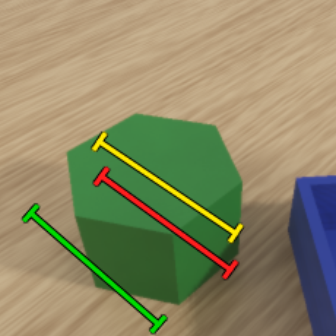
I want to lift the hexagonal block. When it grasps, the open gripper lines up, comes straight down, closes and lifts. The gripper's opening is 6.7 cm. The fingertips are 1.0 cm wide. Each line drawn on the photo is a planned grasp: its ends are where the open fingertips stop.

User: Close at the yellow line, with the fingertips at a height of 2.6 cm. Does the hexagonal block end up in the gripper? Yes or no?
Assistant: Yes
